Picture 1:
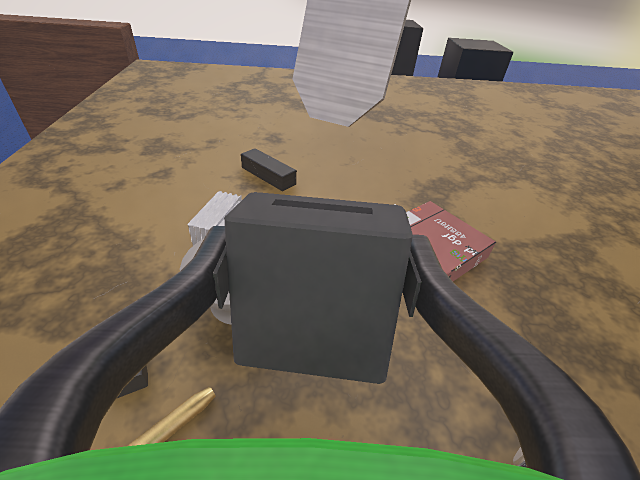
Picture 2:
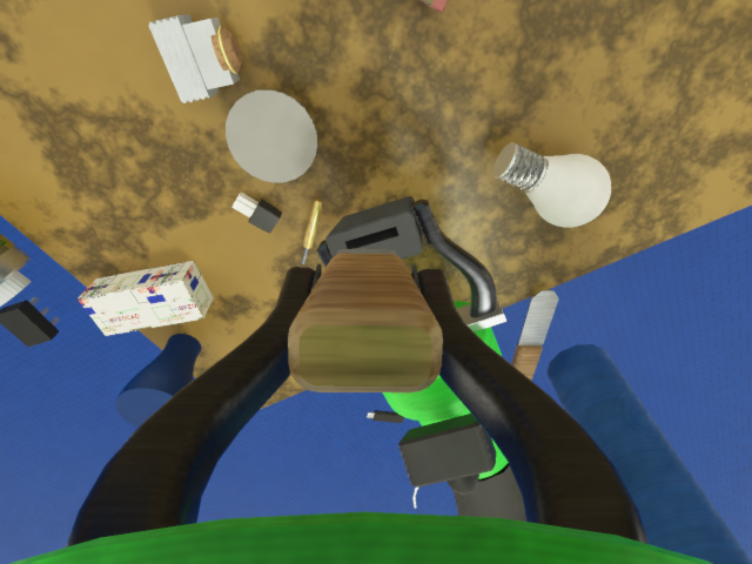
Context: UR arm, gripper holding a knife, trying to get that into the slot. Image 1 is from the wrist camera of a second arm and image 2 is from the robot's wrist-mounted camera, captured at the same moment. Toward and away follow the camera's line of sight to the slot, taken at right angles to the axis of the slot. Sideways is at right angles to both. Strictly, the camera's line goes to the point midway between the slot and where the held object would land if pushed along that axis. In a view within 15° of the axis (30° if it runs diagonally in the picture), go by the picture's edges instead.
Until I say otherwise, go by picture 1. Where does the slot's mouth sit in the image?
(322, 206)

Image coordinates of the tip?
(329, 122)

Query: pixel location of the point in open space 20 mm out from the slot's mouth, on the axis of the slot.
(326, 133)

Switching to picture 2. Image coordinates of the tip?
(366, 249)

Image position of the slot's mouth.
(371, 238)

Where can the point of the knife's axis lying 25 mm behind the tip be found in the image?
(366, 256)

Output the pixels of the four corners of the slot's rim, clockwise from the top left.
(344, 241), (396, 226), (399, 235), (348, 250)

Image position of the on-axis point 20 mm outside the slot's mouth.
(367, 249)

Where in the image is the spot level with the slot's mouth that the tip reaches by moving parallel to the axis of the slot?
(372, 237)

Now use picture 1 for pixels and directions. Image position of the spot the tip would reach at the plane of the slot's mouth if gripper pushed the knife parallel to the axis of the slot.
(323, 205)

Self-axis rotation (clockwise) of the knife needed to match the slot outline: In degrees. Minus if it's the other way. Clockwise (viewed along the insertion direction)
-19

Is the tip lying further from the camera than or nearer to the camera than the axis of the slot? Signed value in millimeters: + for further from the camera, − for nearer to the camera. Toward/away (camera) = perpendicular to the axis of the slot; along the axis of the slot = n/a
+1

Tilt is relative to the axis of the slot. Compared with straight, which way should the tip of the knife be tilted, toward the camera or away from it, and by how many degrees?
Away from the camera, 6°

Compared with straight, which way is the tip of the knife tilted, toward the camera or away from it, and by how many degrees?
Toward the camera, 6°

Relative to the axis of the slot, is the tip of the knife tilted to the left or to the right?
Left

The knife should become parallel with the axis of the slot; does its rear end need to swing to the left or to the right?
Left

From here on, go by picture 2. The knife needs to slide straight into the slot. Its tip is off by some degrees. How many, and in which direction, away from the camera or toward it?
11 degrees, away from the camera.
